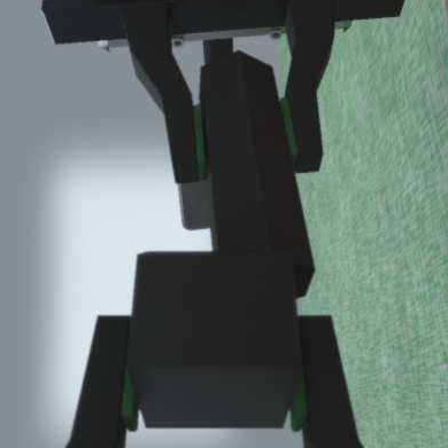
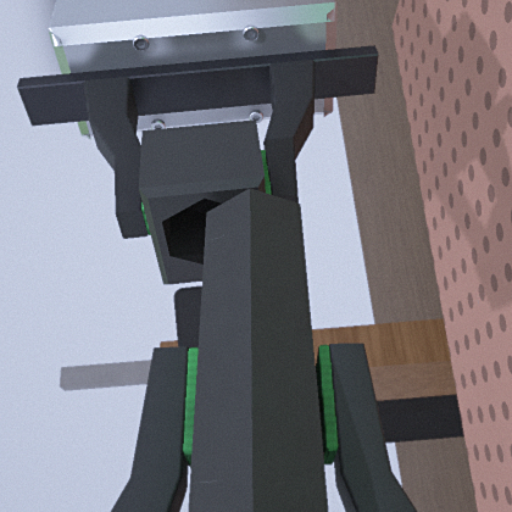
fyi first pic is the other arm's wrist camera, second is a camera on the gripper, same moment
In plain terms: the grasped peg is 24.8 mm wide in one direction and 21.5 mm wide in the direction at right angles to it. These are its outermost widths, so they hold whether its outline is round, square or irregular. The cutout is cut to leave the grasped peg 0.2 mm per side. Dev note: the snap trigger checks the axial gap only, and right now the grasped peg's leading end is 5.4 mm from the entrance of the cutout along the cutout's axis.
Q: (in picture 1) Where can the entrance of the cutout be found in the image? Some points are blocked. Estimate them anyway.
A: [214, 293]

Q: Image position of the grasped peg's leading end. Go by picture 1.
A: [264, 285]

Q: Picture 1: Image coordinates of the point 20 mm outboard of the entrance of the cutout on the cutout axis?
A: [214, 216]

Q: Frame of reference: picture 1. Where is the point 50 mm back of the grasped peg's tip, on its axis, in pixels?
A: [241, 128]

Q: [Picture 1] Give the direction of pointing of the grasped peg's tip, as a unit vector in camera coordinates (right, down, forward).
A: [0.08, 0.77, -0.63]

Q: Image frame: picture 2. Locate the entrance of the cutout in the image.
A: [210, 234]

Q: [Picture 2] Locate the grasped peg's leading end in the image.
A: [256, 227]

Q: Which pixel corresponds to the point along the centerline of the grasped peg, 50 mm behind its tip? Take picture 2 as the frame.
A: [260, 428]

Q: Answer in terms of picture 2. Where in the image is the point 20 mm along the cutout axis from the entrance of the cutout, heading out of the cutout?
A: [213, 299]

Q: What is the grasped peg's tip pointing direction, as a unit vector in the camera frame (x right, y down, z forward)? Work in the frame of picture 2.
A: [-0.02, -0.71, 0.71]

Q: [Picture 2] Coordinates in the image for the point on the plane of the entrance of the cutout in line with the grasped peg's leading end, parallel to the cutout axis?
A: [254, 211]

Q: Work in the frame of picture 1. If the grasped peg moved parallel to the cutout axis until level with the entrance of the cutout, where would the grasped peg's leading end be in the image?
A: [265, 307]

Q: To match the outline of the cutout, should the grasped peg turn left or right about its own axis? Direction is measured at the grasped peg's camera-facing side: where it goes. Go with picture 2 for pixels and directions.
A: Right

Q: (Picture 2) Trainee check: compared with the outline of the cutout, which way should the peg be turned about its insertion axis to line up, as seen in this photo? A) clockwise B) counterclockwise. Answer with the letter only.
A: A

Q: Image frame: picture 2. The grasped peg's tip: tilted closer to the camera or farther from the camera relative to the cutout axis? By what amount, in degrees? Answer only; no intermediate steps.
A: Farther, 1°

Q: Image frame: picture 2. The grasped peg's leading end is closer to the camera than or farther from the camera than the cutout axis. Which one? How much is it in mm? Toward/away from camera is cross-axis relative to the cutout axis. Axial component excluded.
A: Closer, 6.9 mm

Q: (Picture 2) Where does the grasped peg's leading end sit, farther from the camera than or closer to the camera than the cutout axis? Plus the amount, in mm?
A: Closer, 6.9 mm

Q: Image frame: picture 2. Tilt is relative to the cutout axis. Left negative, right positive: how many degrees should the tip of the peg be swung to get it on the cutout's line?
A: -4°

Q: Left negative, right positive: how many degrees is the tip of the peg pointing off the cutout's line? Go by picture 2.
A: 4°

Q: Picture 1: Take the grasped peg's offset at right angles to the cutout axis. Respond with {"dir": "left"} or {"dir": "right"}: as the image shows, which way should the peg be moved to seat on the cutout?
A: {"dir": "left"}

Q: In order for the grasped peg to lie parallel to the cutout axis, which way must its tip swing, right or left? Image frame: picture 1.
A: Left

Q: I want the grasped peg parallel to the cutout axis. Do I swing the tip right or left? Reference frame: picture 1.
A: Left
